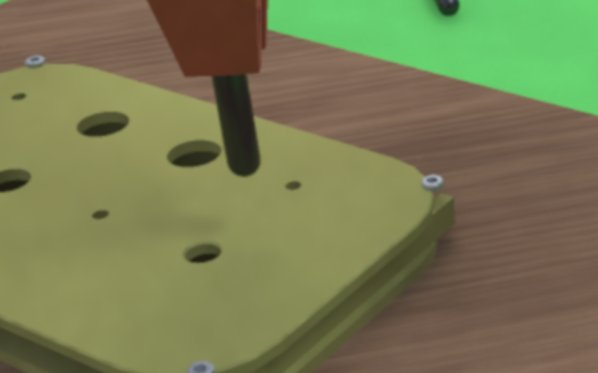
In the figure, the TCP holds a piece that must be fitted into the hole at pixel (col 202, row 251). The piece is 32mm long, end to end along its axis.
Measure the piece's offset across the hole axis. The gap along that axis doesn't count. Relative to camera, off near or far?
Far
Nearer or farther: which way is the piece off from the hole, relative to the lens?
Farther
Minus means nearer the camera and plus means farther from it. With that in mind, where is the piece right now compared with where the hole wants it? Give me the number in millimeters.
+4 mm
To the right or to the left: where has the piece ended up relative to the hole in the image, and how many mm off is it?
To the right, 10 mm
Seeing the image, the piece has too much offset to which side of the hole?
The right
